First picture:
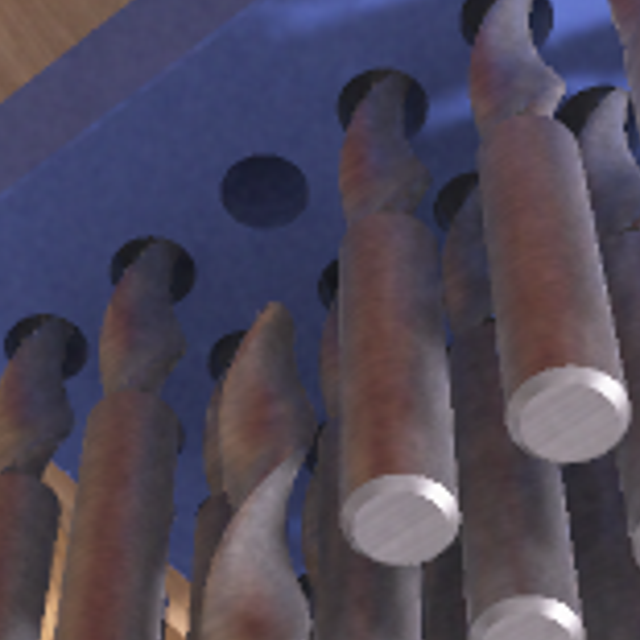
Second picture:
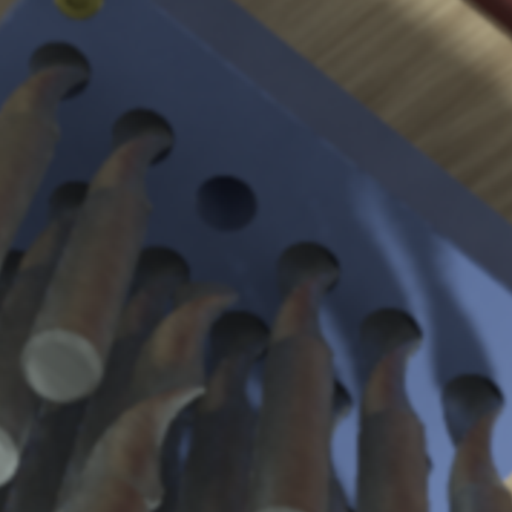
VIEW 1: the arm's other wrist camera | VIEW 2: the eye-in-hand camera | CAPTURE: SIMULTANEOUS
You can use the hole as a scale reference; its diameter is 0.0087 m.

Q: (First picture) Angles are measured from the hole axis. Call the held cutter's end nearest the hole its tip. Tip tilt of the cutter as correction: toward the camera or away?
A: As correction, the tip should be tilted 6.3° away from the camera.
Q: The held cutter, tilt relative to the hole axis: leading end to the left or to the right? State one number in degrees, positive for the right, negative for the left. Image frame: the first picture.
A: +0.8
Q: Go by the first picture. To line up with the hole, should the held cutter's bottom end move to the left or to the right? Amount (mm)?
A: 1.4 mm left
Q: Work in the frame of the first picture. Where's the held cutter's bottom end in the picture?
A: (273, 337)
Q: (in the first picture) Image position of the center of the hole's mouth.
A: (264, 192)
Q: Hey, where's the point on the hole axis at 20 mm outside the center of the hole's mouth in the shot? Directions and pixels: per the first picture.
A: (258, 311)
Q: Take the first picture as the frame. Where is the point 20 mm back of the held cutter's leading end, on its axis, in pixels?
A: (263, 504)
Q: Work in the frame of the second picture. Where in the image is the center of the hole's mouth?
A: (225, 203)
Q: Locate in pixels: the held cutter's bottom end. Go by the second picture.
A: (206, 295)
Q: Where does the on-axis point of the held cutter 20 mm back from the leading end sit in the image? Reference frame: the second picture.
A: (168, 380)
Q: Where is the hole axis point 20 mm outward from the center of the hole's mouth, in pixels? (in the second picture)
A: (211, 273)
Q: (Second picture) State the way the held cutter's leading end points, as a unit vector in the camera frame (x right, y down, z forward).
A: [0.30, -0.29, 0.91]
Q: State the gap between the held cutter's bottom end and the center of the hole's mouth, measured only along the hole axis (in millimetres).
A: 23.0
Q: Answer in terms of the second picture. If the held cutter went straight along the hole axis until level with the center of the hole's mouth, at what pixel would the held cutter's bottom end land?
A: (223, 212)
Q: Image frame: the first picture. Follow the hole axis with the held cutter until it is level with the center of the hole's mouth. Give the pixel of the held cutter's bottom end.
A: (278, 197)
